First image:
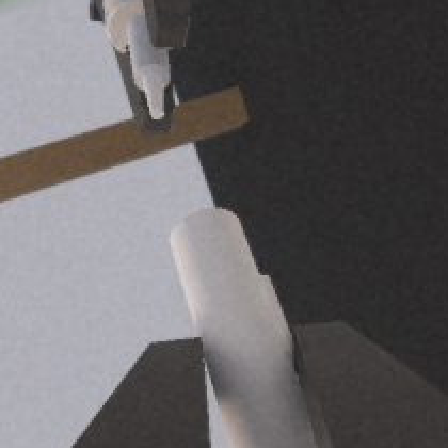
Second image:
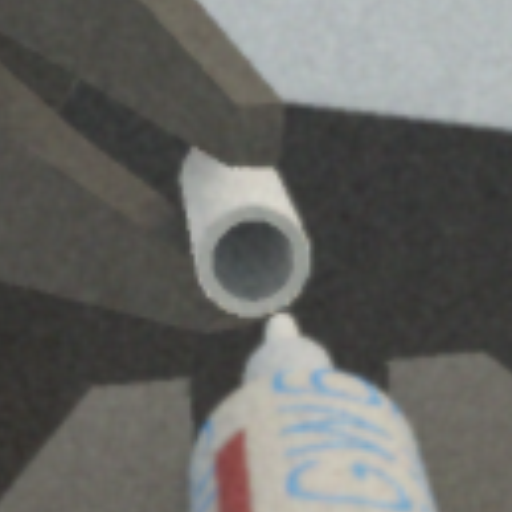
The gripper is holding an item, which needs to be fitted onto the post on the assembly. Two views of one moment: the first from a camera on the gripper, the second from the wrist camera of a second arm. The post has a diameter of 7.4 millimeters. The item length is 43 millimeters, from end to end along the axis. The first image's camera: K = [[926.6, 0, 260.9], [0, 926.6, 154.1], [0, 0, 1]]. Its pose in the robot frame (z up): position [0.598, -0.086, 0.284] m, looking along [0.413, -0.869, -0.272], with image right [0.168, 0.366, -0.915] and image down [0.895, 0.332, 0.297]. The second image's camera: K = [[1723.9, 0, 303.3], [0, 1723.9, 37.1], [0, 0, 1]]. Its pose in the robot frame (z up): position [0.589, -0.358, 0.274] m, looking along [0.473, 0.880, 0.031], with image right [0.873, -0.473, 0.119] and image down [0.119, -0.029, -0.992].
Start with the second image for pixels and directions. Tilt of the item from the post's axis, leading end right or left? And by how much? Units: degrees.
2° right

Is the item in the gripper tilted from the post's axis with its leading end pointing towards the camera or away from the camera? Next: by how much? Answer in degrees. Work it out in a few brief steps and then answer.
Leading end at [253, 260]
30 mm back along its center line: [233, 198]
If it were straight, that would be at [240, 169]
The difference has a component of 27.5 px away from the camera
At about 8.37 px/mm, that's 27.5 / 8.37 = 3.3 mm
Its rear end leans asin(3.3 / 30) = 6° that way, so its leading end points towards the camera
So: 6° towards

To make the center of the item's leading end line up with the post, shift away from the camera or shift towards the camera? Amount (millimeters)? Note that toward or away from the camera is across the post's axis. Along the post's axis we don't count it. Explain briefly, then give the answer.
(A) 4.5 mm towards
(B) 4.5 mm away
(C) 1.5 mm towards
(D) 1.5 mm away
The second image: leading end at [253, 260], post at [280, 327]
The first image: leading end at [204, 232], post at [157, 114]
Let g be the gap along the axis, d the offset away from the second image's camera, and s the offset to the right in the second image
s ≈ -1.5 mm
In the second image it looks 6.7 mm out along the axis: 0.38 g - 0.92 d - 0.01 s = 6.7
In the first image it looks 19.0 mm out along the axis: 0.67 g + 0.21 d + 0.71 s = 19.0
Solving: g = 28.5 mm, d = 4.5 mm
So: A
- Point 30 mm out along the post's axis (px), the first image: [175, 245]
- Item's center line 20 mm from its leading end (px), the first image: [239, 335]
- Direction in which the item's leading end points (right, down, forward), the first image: [-0.28, -0.67, 0.69]
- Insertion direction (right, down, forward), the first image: [-0.17, -0.70, 0.70]
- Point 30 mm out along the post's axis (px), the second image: [261, 208]
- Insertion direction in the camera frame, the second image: [0.08, 0.22, -0.97]
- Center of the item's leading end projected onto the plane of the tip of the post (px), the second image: [270, 381]
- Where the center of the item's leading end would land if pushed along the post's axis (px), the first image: [184, 110]
